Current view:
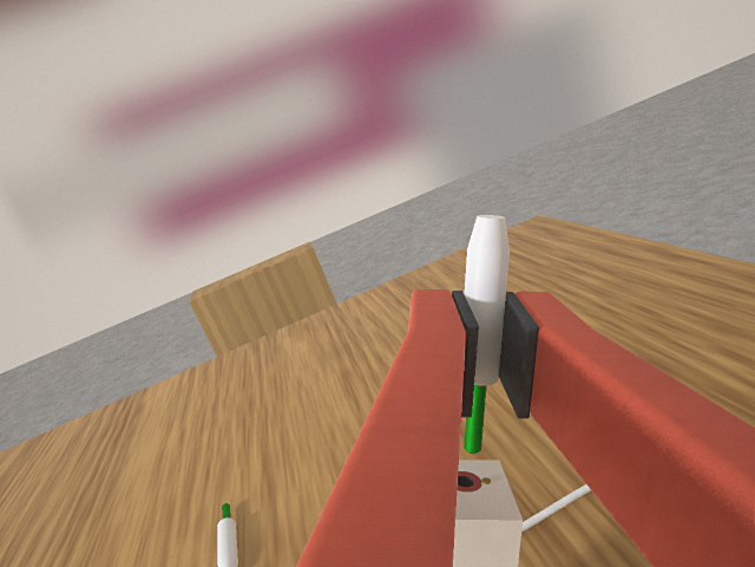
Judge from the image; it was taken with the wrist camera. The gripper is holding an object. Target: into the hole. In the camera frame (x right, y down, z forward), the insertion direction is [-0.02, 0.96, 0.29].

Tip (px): (472,450)
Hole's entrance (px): (464,481)
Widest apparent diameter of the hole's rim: 19 px
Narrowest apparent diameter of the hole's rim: 11 px
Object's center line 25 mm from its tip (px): (480,347)
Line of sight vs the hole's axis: 56°
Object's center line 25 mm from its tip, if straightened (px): (480,349)

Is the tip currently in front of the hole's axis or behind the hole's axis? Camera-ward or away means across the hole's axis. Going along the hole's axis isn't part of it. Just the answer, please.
Behind

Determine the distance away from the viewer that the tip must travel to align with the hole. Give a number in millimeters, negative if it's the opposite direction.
-1.9

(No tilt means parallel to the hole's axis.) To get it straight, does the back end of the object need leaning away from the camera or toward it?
Toward the camera

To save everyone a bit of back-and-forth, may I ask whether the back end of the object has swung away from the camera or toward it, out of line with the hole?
Away
